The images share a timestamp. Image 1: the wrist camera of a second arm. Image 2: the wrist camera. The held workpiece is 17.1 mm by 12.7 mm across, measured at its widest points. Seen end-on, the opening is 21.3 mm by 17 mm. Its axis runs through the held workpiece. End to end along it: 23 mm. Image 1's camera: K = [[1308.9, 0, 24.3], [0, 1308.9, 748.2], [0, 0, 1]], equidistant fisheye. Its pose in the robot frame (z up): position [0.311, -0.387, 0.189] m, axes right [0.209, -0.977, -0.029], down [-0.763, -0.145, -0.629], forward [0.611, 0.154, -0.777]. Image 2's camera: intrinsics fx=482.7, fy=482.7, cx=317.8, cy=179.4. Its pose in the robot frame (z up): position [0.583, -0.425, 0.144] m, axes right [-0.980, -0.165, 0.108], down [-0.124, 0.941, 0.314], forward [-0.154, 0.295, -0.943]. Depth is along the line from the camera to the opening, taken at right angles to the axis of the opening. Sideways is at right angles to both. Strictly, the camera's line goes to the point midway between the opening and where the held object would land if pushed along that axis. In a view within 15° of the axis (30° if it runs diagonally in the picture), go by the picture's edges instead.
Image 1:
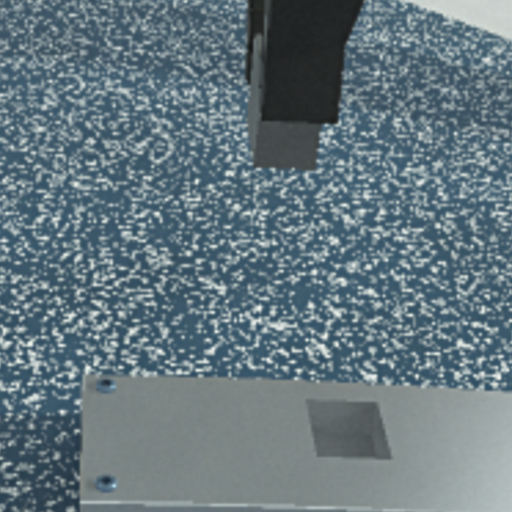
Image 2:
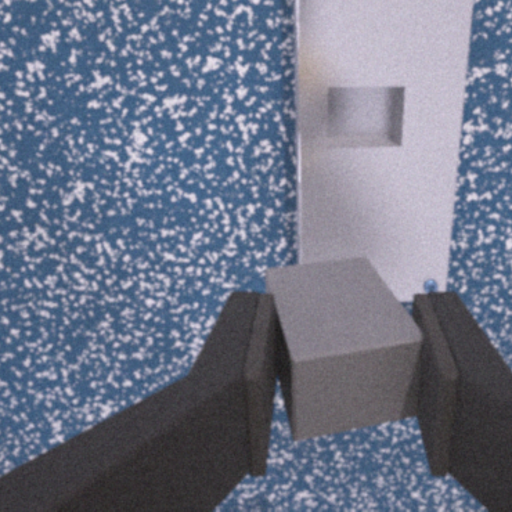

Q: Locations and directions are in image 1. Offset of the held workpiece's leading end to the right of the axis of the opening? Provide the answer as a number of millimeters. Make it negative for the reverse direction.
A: -22.0

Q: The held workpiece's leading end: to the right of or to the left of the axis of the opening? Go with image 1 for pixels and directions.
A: Left

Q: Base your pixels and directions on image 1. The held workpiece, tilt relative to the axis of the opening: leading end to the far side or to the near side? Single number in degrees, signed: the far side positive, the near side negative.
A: 8

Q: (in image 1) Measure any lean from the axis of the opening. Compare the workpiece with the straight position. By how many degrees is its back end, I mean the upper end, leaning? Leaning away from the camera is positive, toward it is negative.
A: -8°

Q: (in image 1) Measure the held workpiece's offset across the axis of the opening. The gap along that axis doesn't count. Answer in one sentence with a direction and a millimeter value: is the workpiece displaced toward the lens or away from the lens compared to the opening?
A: It is displaced 16.1 mm away from the lens.

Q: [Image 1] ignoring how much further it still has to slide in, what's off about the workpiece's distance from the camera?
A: it's too far

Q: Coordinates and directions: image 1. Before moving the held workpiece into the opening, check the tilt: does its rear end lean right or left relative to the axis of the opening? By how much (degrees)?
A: Right, 2 degrees
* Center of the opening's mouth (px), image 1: (348, 428)
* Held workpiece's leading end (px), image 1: (280, 148)
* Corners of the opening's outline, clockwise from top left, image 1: (305, 399), (377, 402), (392, 459), (316, 456)
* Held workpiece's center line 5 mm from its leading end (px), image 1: (282, 128)
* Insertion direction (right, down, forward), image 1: [0.03, 0.63, 0.78]
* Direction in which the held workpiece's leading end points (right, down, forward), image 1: [0.03, 0.52, 0.86]
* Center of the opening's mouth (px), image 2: (365, 117)
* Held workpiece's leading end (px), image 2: (316, 295)
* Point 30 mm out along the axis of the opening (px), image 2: (393, 144)
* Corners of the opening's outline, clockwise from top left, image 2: (327, 87), (405, 86), (401, 146), (327, 148)
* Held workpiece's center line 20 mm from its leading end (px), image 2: (352, 375)
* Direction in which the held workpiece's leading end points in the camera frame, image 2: [-0.24, -0.30, 0.92]
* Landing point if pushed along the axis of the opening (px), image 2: (294, 183)
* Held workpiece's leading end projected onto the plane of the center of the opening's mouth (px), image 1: (258, 374)
